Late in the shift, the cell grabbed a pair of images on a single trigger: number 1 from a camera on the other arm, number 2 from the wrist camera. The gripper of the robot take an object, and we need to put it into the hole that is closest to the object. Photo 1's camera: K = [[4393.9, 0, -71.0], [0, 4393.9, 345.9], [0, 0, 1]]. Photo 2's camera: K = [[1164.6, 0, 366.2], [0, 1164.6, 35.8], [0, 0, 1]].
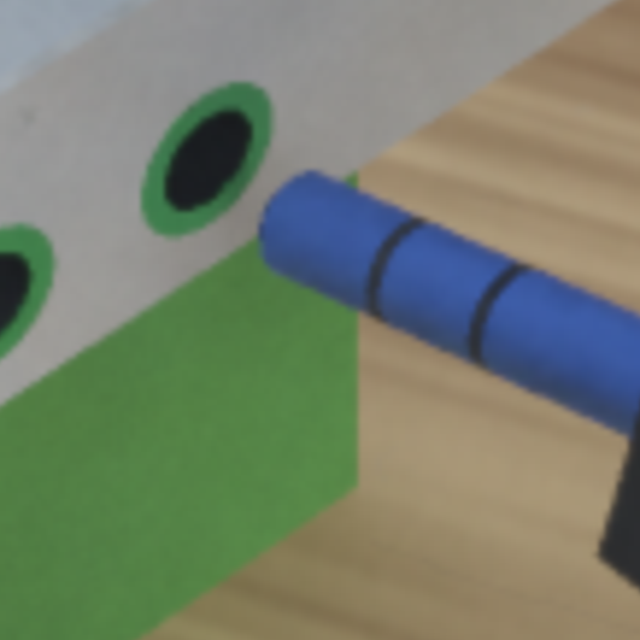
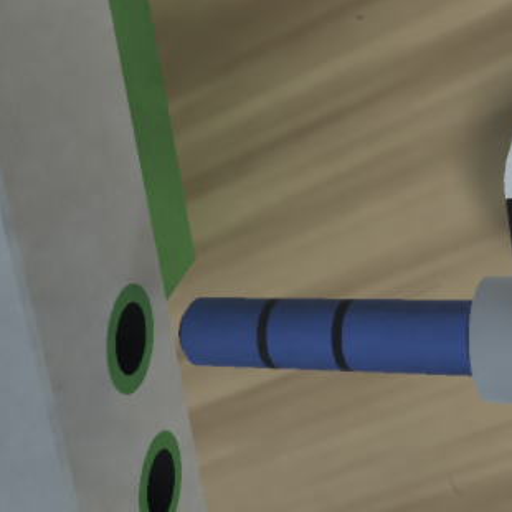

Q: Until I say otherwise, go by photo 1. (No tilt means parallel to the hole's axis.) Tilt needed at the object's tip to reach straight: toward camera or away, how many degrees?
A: Toward, 5°
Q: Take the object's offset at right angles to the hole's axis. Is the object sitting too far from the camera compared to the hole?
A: Yes
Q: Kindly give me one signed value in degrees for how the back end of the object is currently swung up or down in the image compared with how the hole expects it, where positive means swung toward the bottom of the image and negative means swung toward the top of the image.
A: -10°
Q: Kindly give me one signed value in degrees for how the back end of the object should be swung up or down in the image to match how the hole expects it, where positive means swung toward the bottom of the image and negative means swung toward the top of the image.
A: +10°
